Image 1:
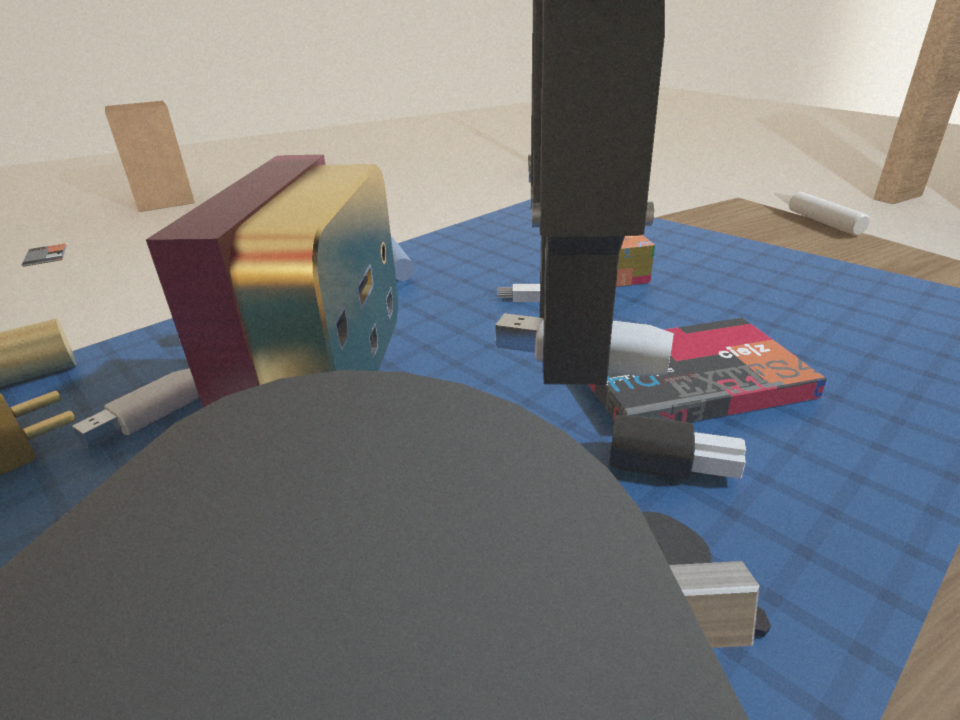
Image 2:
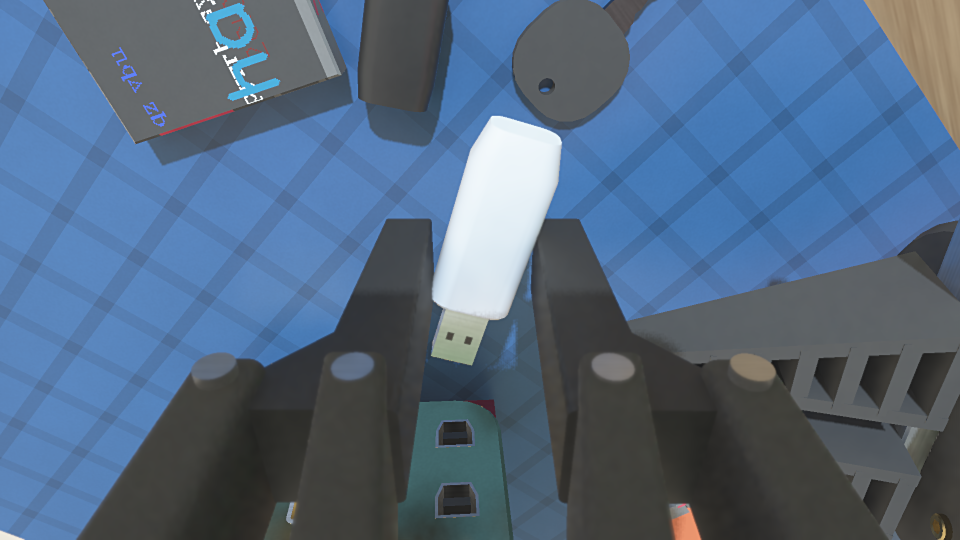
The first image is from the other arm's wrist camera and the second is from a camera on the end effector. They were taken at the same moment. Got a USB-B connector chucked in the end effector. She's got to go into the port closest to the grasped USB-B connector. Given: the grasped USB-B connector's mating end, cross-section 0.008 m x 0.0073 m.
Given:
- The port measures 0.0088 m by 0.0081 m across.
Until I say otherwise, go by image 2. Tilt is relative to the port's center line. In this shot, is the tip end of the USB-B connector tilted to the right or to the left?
It's tilted to the left.
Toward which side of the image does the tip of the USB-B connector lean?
Left
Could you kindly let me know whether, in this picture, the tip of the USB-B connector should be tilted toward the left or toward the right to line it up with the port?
The tip should be tilted toward the right.
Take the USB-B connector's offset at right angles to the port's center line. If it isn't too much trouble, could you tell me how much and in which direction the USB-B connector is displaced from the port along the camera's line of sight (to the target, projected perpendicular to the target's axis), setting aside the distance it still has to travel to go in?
0.6 mm away from the camera
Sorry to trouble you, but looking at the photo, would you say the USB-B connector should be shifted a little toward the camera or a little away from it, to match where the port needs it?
toward
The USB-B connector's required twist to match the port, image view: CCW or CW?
CCW
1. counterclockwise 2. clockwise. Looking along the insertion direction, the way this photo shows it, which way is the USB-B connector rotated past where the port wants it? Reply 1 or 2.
2
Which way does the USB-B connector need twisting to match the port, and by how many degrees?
Counterclockwise, 4°
